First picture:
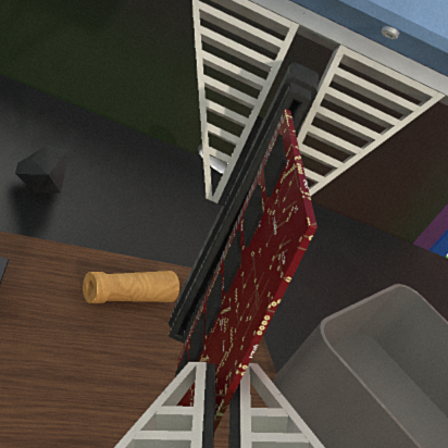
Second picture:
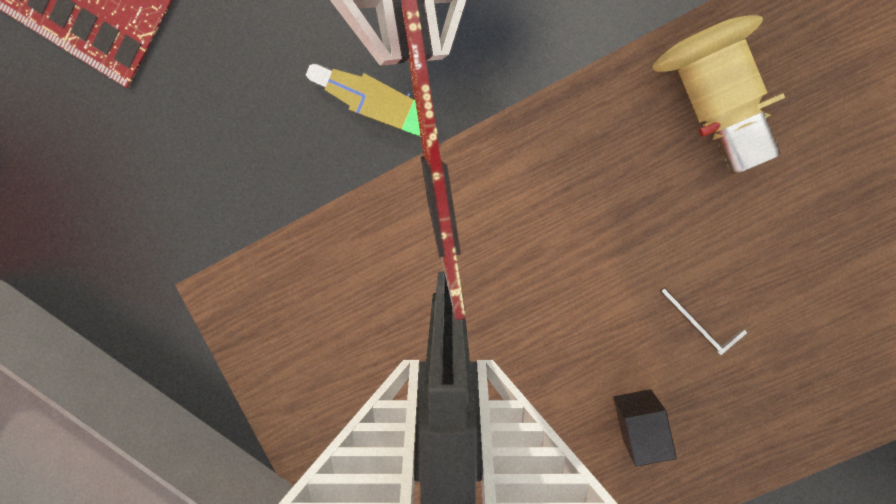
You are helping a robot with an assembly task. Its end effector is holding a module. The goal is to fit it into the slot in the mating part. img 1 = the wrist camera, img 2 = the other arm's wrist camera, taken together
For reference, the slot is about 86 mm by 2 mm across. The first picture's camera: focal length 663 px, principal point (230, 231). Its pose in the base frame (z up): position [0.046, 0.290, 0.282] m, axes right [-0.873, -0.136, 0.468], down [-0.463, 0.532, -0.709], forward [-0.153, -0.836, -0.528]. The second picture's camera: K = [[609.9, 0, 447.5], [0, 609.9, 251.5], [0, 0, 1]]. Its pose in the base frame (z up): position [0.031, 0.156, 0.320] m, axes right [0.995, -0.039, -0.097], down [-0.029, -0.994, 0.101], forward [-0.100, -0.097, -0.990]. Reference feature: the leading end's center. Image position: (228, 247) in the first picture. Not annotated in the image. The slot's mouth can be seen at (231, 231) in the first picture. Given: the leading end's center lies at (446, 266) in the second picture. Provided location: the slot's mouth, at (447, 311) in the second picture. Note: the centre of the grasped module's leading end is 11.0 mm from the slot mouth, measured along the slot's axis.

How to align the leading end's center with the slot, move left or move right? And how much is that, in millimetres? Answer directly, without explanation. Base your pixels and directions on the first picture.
0.4 mm left
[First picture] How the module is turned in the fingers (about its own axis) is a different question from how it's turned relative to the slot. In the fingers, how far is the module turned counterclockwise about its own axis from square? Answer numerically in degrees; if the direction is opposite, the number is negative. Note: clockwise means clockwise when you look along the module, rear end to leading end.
-18.9
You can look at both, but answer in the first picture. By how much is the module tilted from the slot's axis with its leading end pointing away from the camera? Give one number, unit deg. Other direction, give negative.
-0.9
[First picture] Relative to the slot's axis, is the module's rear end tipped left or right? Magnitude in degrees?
8.7° right
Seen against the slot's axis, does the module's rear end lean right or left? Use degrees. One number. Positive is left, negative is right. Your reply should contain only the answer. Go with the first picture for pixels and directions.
-8.7
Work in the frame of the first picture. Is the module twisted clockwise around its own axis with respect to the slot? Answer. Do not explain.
No
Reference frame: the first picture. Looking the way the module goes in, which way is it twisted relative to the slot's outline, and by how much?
Counterclockwise, 3.1°
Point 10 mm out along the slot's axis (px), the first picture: (226, 247)
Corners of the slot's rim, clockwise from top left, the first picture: (290, 105), (297, 108), (183, 333), (178, 331)
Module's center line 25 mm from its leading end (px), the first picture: (227, 301)
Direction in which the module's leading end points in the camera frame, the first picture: [0.00, -0.50, 0.86]
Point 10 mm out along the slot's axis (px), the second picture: (447, 270)
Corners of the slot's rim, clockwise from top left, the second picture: (444, 274), (451, 274), (453, 379), (442, 379)
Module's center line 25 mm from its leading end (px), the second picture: (429, 158)
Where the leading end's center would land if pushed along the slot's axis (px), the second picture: (446, 312)
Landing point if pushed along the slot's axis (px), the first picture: (233, 230)
